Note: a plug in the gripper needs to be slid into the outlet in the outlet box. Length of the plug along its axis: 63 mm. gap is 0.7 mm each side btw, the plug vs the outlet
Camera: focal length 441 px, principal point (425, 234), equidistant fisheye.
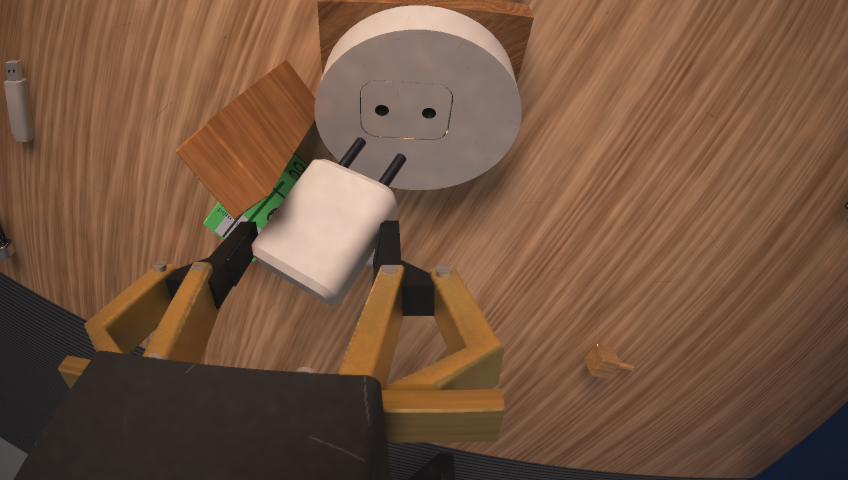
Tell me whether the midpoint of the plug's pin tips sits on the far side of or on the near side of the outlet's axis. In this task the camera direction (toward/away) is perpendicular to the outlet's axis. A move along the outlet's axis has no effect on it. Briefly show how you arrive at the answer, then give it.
Tip at (381, 148), outlet at (405, 111)
Gap along the axis ≈ 11.5 mm
Pushed straight in, it lands at (383, 129)
Its miss has a component of 19.4 px to the far side
Scale that way ≈ 1.86 px/mm
Offset = 19.4 / 1.86 = 10.4 mm
Answer: far side
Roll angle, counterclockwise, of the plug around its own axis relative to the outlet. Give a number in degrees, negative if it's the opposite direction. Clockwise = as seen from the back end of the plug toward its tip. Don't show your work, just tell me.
+5
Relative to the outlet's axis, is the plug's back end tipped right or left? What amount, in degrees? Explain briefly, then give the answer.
Tip at (381, 148)
50 mm back along its center line: (311, 249)
If it were straight, that would be at (371, 252)
The difference has a component of 64.3 px left
At about 2.87 px/mm, that's 64.3 / 2.87 = 22.4 mm
Its back end leans asin(22.4 / 50) = 27° that way, so its tip points right
Answer: left, 27°
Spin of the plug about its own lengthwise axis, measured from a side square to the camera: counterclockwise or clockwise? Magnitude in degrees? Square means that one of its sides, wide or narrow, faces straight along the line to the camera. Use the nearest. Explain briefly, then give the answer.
Across its tip, its midline runs from (358, 138) to (406, 158)
Square to the camera, that would run from (358, 131) to (405, 164)
So it's rolled about 27° counterclockwise
Answer: counterclockwise, 27°
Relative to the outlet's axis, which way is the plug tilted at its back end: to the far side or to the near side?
far side
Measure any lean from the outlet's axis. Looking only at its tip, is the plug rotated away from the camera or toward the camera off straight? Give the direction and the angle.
Toward the camera, 15°
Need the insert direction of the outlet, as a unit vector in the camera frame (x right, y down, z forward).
[0.01, -0.81, 0.59]
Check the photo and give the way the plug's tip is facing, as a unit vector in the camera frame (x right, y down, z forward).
[0.48, -0.80, 0.36]
